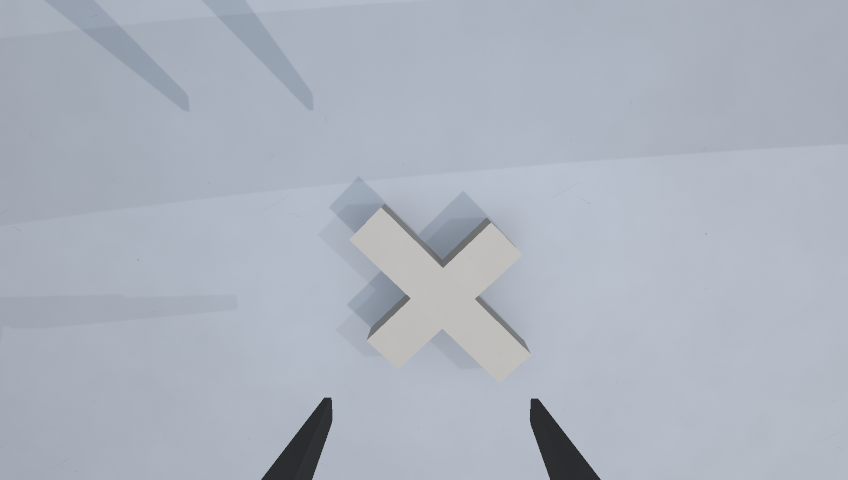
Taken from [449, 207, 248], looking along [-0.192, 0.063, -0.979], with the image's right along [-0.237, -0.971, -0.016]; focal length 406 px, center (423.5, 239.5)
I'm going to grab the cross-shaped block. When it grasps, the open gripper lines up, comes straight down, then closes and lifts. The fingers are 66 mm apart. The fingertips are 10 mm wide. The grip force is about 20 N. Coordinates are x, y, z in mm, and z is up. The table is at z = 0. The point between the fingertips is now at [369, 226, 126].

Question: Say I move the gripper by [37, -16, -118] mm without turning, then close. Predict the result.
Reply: A finger hits the cross-shaped block on the way in.

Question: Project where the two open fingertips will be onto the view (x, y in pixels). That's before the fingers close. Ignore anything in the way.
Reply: [386, 230] and [497, 229]

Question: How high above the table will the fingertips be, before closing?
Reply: 9 mm

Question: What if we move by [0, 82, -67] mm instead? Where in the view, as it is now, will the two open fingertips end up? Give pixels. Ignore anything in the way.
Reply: [208, 361] and [338, 361]

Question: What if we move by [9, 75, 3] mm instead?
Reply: [105, 435] and [302, 436]

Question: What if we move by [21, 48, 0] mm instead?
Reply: [174, 381] and [373, 382]

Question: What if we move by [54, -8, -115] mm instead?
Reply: [365, 205] and [478, 204]

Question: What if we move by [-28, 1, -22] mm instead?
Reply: [362, 435] and [527, 436]

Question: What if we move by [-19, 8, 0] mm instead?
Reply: [325, 461] and [517, 463]

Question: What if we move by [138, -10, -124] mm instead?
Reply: [332, 59] and [448, 58]
